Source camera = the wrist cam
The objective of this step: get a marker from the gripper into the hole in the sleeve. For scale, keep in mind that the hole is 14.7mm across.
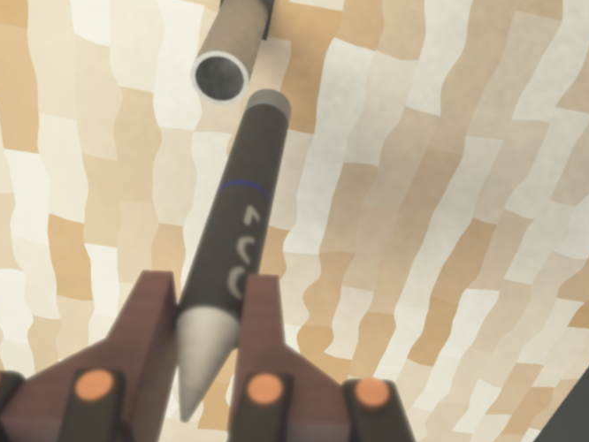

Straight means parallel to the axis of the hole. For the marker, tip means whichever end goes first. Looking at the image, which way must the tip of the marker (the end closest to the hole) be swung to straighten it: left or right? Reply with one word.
left
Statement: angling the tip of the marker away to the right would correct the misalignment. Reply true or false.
false
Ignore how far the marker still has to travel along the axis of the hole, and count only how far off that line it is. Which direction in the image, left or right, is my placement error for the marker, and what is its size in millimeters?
Right, 16.5 mm
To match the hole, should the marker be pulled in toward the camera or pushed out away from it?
Pulled in
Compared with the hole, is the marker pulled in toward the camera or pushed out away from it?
Pushed out
